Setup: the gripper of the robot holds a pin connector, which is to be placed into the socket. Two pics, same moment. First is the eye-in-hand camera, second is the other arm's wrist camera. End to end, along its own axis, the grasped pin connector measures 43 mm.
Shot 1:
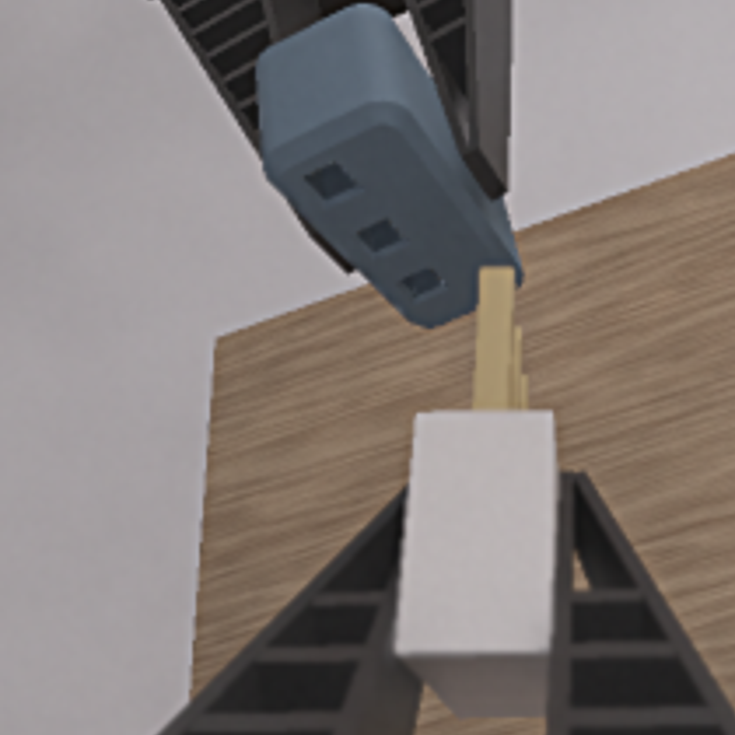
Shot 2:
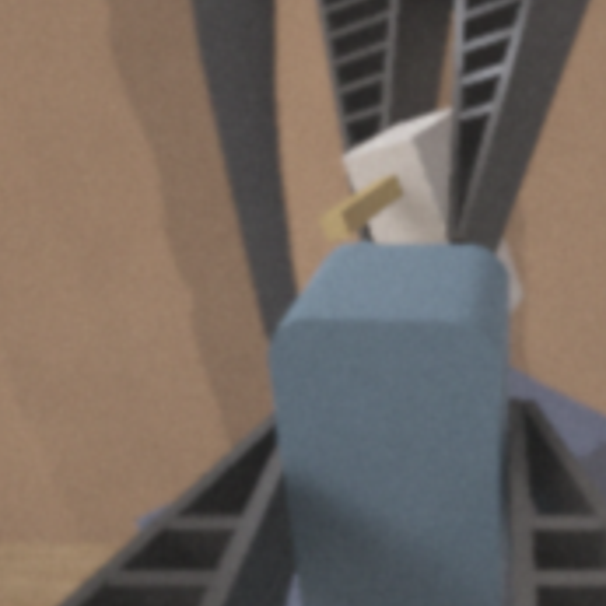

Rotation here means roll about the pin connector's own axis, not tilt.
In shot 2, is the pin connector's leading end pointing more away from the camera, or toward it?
toward
